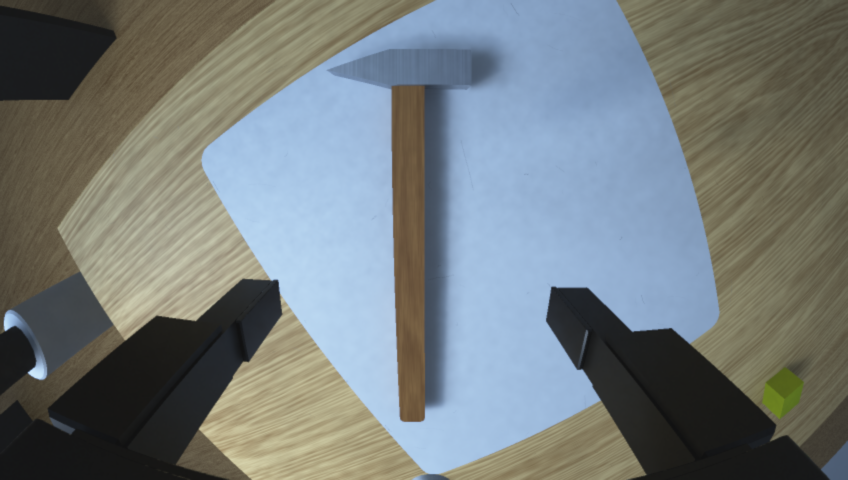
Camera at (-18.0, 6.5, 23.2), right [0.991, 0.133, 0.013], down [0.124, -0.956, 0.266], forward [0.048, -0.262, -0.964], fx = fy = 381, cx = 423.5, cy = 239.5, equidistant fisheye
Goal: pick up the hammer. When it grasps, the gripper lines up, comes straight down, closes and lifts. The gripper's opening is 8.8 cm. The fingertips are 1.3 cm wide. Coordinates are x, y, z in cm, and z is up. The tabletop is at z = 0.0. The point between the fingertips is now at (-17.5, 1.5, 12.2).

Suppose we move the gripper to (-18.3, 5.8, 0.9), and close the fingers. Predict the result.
It's held firmly, and lifts cleanly.

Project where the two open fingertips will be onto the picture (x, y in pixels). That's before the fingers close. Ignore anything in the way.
(338, 149) and (488, 152)

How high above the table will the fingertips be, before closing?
0.9 cm
